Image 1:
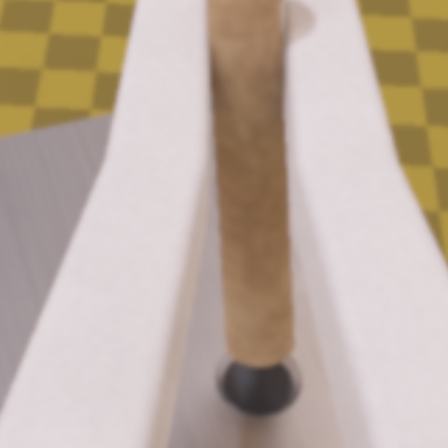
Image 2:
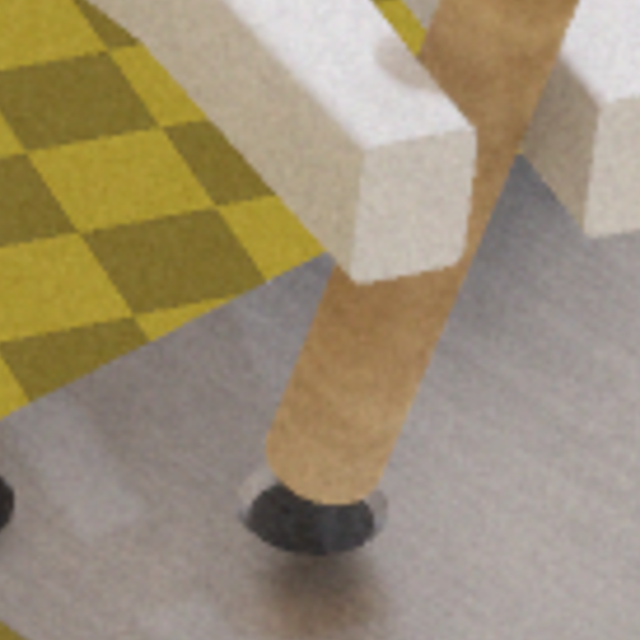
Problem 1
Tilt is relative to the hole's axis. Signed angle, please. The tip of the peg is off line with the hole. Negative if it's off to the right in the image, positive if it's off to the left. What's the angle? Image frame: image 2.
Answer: 12°
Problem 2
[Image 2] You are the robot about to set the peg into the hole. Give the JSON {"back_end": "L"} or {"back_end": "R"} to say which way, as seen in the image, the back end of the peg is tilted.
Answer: {"back_end": "R"}
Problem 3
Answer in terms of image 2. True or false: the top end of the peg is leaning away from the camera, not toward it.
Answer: False
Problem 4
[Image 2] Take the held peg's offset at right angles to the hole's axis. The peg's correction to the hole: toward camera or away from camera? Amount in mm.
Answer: Away from camera, 0.7 mm.
